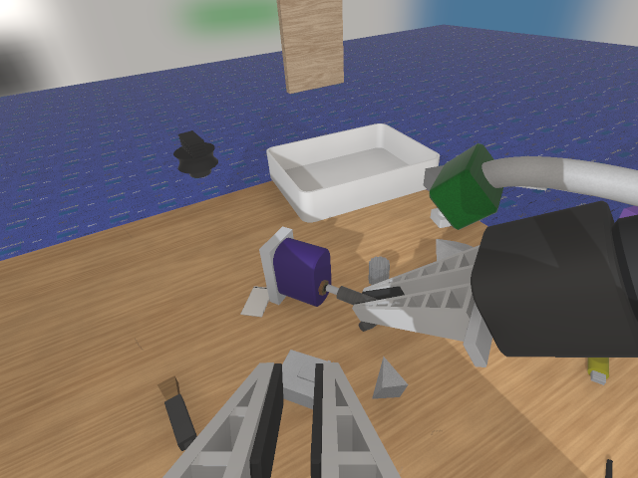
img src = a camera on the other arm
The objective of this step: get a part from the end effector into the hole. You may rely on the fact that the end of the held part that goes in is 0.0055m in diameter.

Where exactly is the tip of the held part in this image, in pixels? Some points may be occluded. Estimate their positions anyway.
(326, 287)
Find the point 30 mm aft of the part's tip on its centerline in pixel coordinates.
(362, 301)
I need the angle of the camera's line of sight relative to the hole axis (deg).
69°
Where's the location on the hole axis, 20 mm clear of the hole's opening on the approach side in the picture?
(348, 295)
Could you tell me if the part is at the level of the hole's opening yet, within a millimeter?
no
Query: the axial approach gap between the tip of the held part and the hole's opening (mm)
2.8 mm
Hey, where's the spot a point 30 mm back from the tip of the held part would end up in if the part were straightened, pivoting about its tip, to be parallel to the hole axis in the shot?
(363, 299)
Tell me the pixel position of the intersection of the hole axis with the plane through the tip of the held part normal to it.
(328, 289)
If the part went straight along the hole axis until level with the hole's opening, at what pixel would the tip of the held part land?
(323, 286)
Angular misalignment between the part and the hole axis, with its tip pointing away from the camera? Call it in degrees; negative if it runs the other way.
-1
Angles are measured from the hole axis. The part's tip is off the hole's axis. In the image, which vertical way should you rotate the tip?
Down
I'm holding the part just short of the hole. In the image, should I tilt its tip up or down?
Down
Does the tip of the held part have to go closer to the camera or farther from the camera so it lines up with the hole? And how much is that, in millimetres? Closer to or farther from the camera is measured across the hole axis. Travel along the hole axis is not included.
farther, 4.6 mm
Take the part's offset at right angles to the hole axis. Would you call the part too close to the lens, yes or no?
Yes
